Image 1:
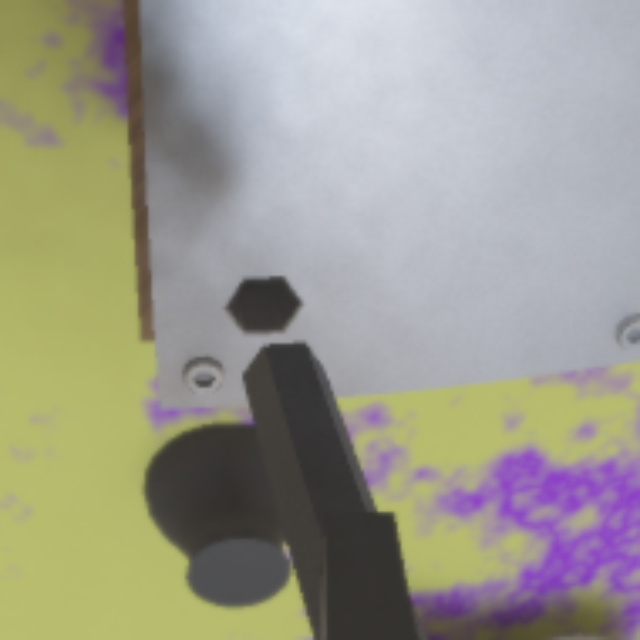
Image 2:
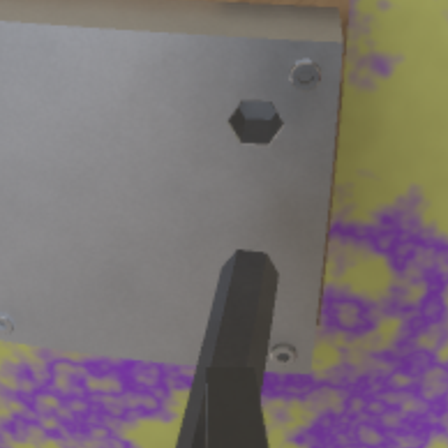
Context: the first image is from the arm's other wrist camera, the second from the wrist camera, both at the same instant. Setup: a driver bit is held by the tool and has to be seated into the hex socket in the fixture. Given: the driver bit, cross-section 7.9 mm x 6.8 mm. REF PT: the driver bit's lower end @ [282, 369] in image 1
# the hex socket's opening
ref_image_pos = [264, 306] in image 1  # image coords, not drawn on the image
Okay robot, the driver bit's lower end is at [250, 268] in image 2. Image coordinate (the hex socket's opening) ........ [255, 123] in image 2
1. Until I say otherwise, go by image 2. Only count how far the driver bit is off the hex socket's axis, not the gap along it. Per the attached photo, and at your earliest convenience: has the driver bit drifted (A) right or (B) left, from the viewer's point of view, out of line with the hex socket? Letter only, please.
A
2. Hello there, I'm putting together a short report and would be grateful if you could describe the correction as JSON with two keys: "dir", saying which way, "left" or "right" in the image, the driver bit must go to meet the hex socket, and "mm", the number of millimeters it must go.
{"dir": "left", "mm": 2}
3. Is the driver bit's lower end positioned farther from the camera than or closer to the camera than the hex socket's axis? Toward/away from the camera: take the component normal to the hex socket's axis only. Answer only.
farther
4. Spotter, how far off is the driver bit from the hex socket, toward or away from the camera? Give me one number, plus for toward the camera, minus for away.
-10 mm
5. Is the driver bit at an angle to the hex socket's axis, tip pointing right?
yes
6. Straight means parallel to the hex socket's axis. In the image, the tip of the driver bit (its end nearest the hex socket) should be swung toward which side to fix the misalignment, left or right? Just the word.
left
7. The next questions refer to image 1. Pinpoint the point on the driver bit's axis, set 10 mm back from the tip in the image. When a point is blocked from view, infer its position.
[303, 435]
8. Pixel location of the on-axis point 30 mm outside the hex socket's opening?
[301, 475]
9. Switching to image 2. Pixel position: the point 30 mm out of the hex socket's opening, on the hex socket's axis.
[242, 226]
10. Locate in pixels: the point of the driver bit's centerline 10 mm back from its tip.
[241, 314]
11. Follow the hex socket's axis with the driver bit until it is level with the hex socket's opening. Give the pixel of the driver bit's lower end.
[260, 177]
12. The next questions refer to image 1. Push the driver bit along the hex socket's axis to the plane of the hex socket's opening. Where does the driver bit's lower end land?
[252, 234]
